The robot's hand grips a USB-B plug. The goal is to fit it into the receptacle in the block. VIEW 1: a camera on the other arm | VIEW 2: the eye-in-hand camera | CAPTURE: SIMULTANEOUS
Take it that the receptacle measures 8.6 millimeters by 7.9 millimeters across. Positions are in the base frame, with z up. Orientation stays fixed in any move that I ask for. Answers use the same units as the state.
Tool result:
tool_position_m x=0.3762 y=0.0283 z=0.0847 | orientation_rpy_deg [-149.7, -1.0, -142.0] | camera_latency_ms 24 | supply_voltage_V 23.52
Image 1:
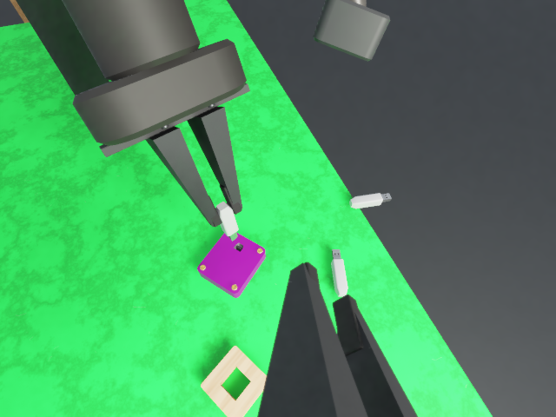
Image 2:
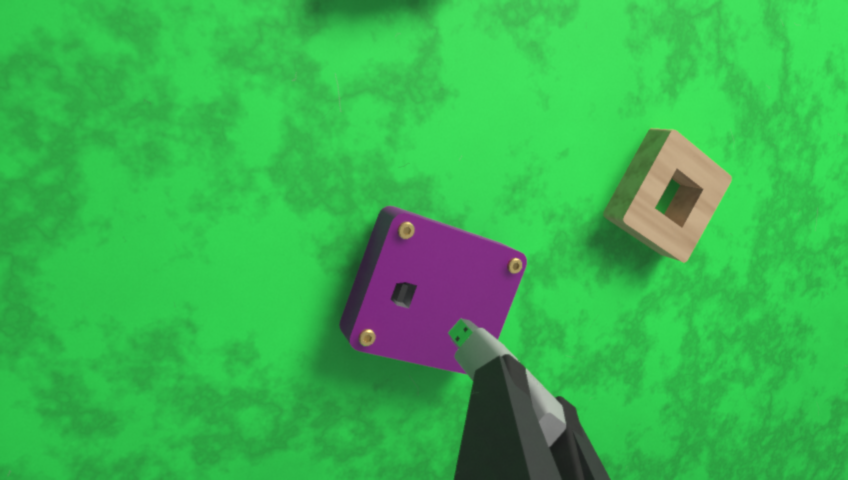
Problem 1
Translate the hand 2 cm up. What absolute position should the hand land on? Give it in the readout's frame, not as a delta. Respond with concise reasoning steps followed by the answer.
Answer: Now at x=0.3762 y=0.0283 z=0.0847
Move by x=0.0000 y=0.0000 z=0.0200
x: 0.3762 + 0.0000 = 0.3762
y: 0.0283 + 0.0000 = 0.0283
z: 0.0847 + 0.0200 = 0.1047
So: x=0.3762 y=0.0283 z=0.1047

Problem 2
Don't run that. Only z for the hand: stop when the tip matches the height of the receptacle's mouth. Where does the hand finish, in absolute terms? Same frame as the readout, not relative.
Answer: x=0.3762 y=0.0283 z=0.0503

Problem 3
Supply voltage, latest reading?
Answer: 23.52 V
